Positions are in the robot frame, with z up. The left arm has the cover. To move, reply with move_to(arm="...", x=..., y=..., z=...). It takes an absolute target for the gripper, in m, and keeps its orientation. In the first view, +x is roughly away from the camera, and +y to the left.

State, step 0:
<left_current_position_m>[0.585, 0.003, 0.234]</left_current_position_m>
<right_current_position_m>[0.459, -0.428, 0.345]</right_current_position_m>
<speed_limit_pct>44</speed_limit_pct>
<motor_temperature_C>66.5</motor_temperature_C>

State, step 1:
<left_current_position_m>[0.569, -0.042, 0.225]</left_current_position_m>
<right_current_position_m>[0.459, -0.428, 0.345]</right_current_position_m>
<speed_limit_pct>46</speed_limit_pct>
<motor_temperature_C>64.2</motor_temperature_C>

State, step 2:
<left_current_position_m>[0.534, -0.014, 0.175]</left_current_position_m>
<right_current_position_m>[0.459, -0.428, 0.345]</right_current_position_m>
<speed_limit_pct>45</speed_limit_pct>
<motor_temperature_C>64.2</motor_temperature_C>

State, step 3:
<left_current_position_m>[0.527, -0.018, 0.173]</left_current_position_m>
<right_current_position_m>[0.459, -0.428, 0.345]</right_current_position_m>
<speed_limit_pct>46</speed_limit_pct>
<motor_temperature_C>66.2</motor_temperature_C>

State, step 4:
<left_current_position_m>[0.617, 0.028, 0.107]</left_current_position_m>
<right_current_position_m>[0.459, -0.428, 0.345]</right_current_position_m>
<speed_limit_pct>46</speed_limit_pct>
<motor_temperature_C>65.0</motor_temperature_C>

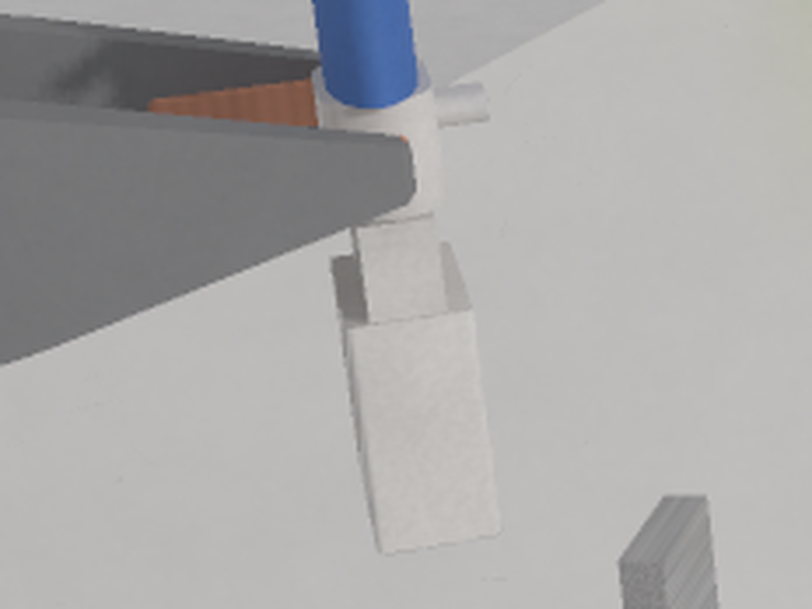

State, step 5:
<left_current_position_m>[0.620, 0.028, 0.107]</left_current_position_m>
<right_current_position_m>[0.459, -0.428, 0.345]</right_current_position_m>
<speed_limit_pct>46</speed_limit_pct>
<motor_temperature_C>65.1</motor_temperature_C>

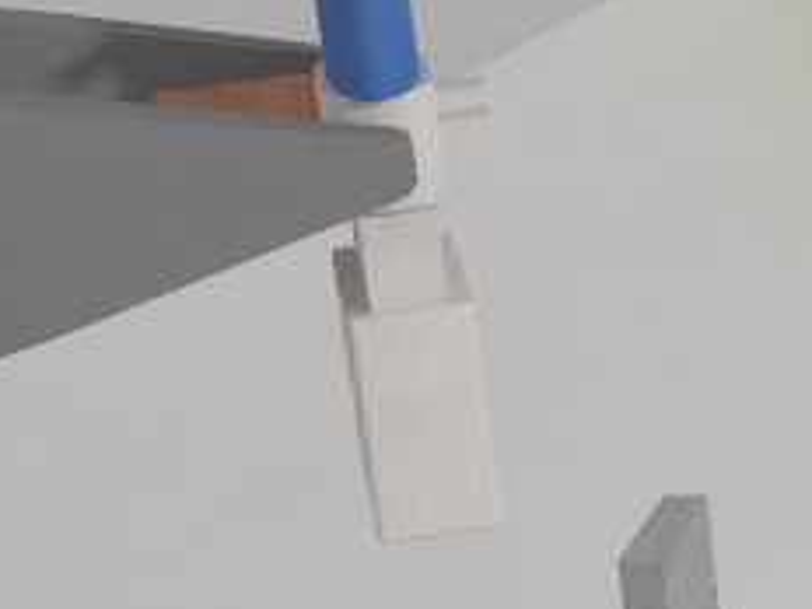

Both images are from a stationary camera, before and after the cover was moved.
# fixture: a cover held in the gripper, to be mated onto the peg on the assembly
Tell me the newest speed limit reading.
46%

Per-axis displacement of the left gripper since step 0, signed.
[0.035, 0.025, -0.127]
